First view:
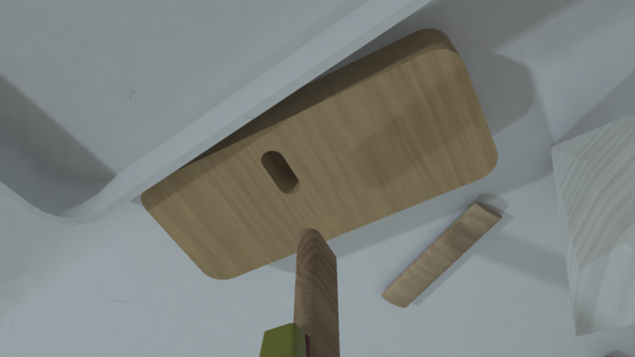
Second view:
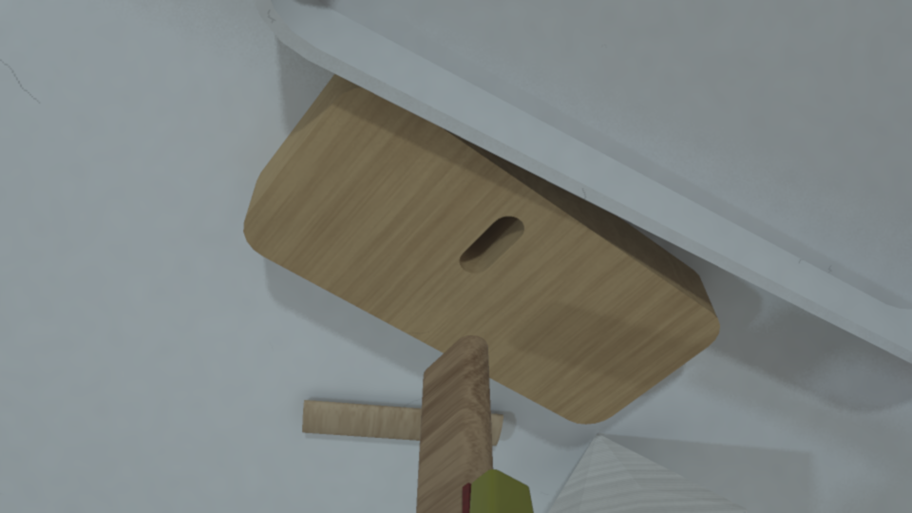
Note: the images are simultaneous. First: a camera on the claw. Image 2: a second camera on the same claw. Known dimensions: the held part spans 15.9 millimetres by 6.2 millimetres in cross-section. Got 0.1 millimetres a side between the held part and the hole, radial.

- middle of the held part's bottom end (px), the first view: [317, 248]
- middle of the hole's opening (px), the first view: [281, 173]
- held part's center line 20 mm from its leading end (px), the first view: [317, 307]
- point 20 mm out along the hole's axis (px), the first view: [279, 218]
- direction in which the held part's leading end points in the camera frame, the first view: [0.01, -0.60, 0.80]
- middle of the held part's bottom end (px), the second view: [455, 362]
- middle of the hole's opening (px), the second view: [491, 245]
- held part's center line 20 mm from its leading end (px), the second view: [454, 446]
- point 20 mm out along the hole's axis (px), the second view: [499, 315]
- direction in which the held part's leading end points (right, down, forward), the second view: [0.01, -0.60, 0.80]
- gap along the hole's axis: 17.6 mm
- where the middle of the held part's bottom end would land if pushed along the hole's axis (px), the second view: [452, 299]
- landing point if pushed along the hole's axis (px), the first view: [315, 207]
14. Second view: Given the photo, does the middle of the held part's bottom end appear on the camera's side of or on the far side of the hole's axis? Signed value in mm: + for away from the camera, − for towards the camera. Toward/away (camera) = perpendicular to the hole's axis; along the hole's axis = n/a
13.4
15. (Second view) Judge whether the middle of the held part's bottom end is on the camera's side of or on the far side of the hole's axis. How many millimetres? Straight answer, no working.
13.4 mm to the far side
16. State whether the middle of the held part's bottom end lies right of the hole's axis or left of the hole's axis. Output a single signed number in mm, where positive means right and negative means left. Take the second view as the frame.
-8.6
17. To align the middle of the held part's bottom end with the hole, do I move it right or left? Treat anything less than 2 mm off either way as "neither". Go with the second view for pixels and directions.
right
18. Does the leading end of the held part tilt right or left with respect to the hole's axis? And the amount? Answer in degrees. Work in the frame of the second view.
2 degrees right
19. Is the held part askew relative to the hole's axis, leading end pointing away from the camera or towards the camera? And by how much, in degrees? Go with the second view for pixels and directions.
2 degrees away
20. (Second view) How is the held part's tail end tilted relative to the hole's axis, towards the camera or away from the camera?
towards
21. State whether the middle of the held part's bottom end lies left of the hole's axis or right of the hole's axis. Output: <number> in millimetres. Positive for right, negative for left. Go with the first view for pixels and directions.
9.6
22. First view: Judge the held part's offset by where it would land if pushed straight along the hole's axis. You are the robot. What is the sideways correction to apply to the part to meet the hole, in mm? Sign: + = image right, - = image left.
-9.6 mm
